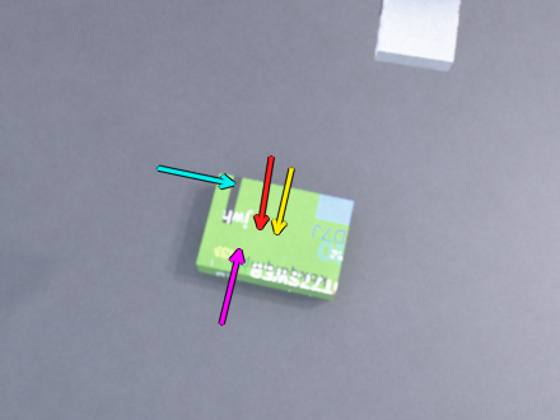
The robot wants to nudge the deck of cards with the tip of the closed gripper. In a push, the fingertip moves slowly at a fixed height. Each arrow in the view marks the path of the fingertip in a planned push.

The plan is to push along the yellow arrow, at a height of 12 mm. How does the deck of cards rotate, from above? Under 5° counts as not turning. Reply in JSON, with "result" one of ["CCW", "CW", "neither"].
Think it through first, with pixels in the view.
The push goes from [291, 169] to [276, 232].
In the view, it goes mostly down.
The center of mass is at [275, 236].
The push's line passes through the center of mass.
Pushing down, through the center of mass, slides it with almost no turn.
Answer: {"result": "neither"}
